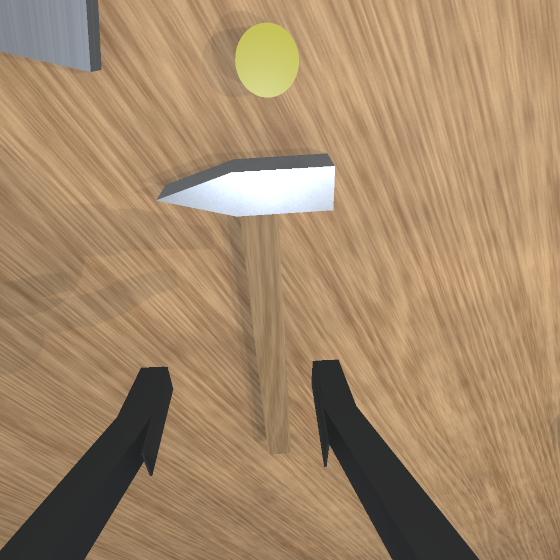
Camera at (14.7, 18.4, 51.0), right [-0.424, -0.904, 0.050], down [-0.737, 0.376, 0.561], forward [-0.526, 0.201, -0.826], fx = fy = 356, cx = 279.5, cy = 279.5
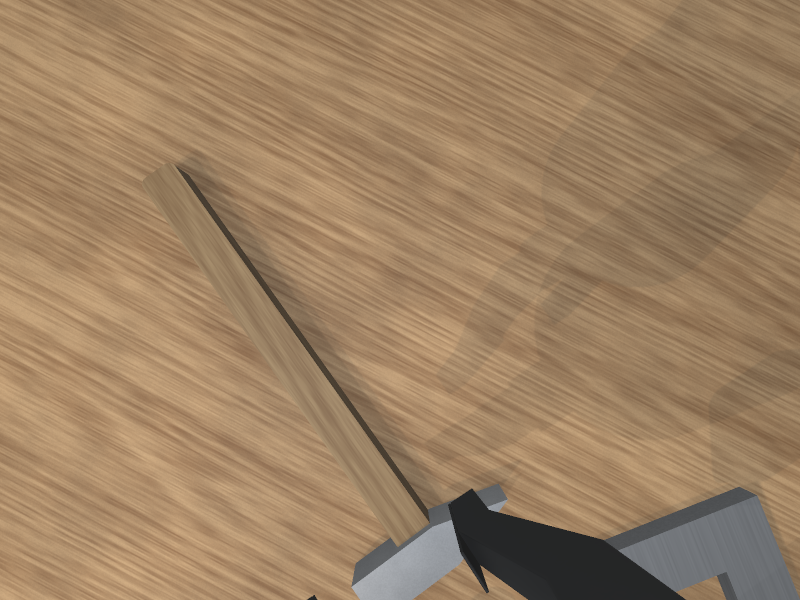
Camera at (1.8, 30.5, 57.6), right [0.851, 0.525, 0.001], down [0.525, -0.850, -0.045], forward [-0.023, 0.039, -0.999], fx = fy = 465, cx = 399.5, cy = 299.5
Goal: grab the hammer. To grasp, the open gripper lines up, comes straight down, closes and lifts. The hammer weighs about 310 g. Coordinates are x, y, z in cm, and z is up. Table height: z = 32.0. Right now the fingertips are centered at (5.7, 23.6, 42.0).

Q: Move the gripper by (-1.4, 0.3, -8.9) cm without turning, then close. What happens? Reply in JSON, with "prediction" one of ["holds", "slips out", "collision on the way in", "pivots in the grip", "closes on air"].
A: {"prediction": "holds"}

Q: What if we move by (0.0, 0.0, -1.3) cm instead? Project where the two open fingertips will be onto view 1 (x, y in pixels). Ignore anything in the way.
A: (177, 351) and (307, 346)

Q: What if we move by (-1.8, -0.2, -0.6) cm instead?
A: (204, 391) and (331, 385)

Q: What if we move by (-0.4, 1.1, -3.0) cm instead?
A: (168, 339) and (284, 335)

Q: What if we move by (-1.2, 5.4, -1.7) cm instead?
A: (92, 402) and (207, 397)

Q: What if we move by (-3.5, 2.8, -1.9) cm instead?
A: (173, 408) and (281, 403)

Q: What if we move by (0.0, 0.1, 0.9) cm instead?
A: (162, 399) and (311, 392)

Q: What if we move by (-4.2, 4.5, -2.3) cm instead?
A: (153, 419) and (256, 414)
